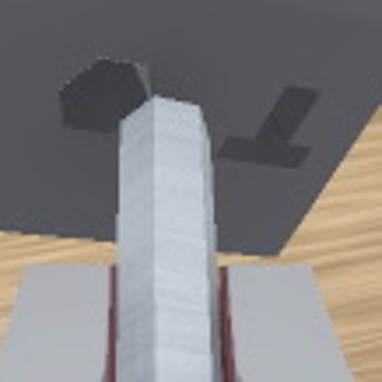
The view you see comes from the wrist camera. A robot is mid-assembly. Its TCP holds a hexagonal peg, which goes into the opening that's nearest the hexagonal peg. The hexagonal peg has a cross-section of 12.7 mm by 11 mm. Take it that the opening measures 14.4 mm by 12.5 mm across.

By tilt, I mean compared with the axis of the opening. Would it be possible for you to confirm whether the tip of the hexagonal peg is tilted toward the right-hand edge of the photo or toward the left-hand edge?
It is tilted toward the right-hand edge.
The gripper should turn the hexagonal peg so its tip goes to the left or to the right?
So the tip goes to the left.
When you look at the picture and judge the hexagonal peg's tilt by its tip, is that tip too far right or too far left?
The tip is too far right.
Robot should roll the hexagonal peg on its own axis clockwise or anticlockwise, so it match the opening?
clockwise
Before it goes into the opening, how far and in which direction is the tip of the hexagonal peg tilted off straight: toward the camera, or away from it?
11.7° away from the camera
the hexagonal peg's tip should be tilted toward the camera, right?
yes
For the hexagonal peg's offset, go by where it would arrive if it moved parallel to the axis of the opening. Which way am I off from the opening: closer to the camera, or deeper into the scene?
Deeper into the scene.
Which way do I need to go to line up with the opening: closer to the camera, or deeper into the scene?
Closer to the camera.
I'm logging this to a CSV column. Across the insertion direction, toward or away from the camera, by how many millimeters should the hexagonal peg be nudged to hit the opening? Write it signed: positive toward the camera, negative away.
5.9
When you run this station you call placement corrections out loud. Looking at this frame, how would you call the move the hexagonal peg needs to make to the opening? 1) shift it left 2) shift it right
1
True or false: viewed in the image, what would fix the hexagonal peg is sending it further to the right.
False
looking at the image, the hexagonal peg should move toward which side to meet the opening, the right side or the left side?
the left side
